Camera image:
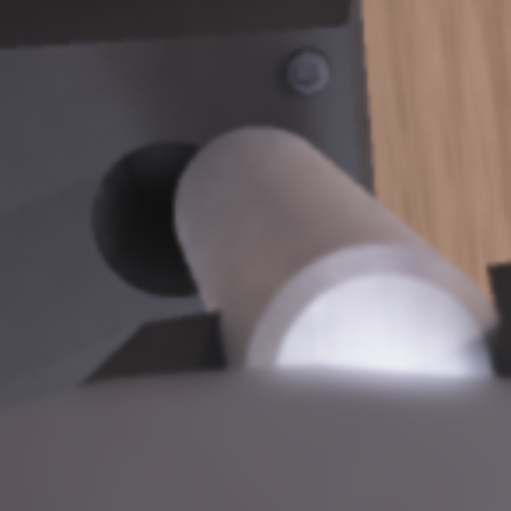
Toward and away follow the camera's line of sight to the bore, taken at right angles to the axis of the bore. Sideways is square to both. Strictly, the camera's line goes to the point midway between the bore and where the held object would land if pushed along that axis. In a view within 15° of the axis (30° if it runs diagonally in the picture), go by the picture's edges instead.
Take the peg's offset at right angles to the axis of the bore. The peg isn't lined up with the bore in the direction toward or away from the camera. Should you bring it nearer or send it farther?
Farther
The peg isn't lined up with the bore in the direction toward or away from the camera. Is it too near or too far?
Too near
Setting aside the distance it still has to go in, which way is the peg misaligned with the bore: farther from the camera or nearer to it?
Nearer
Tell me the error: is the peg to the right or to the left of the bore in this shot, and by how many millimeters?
To the right, 9.6 millimeters
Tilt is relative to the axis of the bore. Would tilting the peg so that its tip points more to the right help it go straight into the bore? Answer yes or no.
yes
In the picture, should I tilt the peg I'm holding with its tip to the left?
No
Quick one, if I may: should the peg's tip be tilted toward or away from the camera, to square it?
Toward
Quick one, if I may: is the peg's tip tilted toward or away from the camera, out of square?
Away
